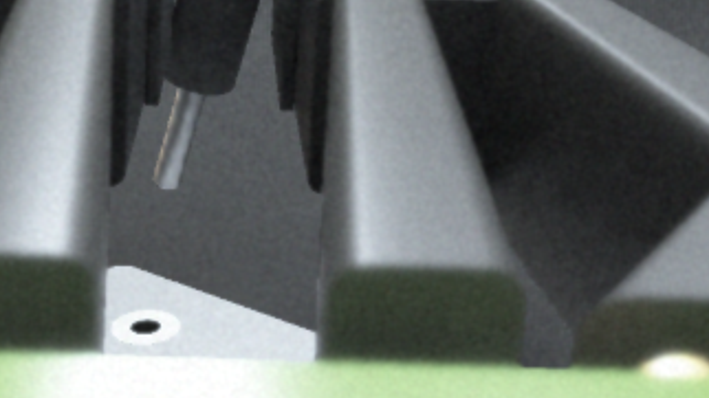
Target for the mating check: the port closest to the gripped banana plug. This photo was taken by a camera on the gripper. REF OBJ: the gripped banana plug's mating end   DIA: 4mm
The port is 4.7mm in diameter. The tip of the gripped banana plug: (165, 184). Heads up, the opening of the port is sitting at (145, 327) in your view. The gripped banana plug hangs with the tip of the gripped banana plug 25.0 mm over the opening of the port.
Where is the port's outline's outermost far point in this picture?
(145, 319)
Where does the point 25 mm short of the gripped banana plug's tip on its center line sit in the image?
(209, 30)
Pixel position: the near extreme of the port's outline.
(145, 334)
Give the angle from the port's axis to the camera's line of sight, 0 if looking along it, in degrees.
62°
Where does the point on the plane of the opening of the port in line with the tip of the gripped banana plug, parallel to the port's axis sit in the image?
(170, 343)
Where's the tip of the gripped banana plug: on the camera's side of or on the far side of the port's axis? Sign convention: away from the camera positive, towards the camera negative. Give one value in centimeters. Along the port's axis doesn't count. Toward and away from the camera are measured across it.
-0.53
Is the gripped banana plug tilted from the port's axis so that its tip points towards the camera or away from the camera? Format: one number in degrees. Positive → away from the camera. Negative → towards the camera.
10
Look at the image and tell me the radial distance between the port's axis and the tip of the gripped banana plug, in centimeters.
0.64 cm
